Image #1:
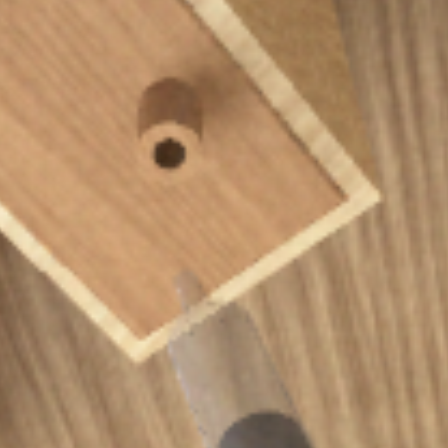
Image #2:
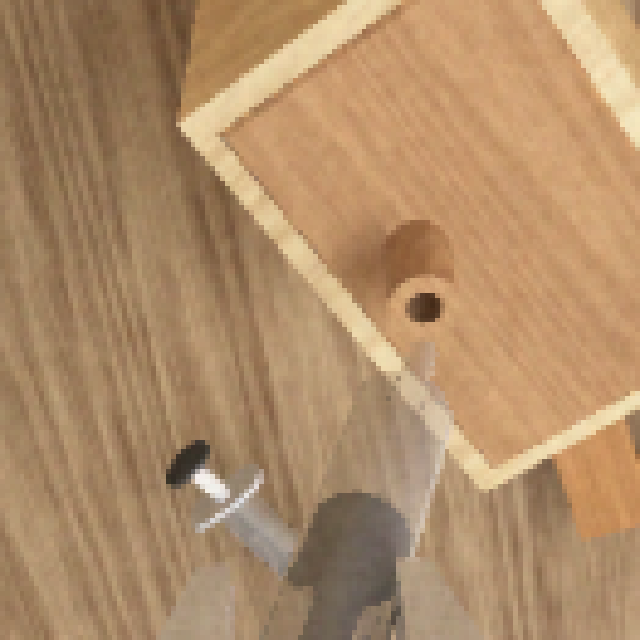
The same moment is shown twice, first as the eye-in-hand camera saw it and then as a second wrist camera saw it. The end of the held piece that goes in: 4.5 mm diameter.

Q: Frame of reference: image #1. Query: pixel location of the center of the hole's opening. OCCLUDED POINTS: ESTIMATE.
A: [169, 154]

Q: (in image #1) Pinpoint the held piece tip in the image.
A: [185, 279]

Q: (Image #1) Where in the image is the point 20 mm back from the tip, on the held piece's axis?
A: [218, 354]

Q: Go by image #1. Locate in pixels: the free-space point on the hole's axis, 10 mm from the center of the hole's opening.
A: [169, 182]

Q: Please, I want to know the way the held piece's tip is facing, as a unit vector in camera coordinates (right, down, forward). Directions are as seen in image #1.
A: [-0.25, -0.59, 0.77]

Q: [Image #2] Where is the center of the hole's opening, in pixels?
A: [424, 308]

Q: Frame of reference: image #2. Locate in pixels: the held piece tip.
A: [423, 351]

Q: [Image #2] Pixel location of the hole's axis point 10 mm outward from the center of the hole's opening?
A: [428, 343]

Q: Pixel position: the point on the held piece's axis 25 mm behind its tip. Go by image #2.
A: [388, 455]

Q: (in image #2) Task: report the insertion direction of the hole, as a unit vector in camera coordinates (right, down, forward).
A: [0.05, -0.60, 0.80]

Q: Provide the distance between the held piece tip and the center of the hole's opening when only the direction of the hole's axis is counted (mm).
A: 26

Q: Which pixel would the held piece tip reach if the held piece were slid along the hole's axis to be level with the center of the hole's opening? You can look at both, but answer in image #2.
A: [412, 259]

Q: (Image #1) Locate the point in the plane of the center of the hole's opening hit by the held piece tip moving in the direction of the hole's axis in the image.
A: [185, 199]

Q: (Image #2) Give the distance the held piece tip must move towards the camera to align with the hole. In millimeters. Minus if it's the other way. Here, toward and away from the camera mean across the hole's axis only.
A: -9

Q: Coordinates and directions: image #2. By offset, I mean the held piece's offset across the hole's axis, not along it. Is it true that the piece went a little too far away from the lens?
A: No

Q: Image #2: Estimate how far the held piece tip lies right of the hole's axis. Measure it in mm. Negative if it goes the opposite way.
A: -1

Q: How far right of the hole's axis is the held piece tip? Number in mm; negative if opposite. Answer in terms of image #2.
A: -1

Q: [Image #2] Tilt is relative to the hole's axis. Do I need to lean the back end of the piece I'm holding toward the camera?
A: No.

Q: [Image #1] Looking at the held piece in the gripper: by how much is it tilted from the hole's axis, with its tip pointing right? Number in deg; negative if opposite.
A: -13
